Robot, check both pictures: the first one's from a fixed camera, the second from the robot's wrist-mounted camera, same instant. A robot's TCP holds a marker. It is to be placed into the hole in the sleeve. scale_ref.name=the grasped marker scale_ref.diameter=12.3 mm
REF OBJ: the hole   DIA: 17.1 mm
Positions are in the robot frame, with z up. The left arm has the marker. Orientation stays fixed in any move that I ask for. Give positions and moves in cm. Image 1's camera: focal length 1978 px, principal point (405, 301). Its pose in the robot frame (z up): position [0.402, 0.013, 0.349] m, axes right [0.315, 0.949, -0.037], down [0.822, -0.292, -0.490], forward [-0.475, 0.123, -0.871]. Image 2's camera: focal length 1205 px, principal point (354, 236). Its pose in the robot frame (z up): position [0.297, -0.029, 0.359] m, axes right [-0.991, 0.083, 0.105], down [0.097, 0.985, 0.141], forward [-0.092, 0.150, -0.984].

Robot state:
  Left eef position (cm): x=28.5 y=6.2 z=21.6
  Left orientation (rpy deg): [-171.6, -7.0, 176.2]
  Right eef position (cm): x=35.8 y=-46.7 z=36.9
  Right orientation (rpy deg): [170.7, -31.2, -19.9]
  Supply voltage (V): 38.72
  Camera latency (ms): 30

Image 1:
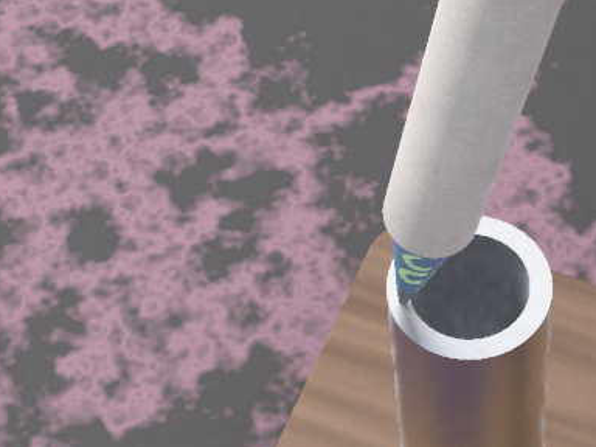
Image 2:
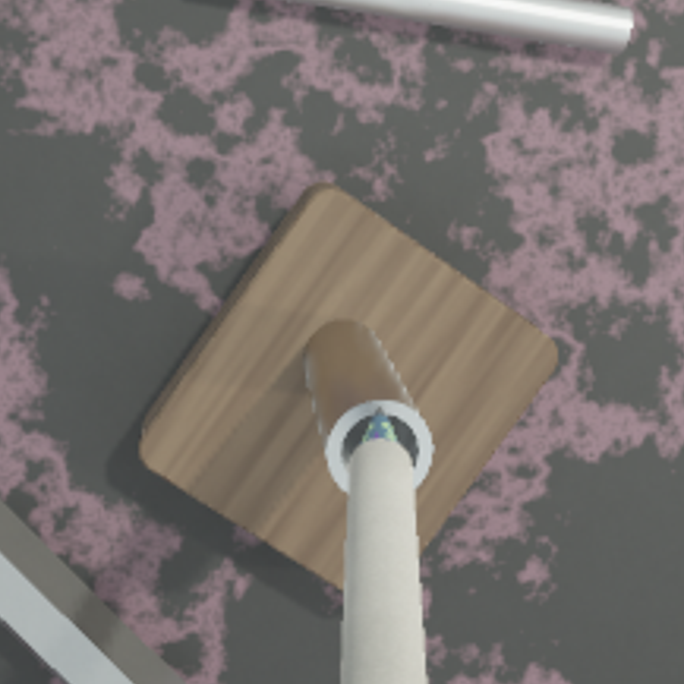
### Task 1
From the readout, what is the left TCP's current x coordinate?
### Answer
28.5

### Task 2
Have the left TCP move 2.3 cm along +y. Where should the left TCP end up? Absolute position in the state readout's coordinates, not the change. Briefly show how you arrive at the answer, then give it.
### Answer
Now at x=28.5 y=6.2 z=21.6
Move by x=0.0 y=2.3 z=0.0
x: 28.5 + 0.0 = 28.5
y: 6.2 + 2.3 = 8.5
z: 21.6 + 0.0 = 21.6
So: x=28.5 y=8.5 z=21.6
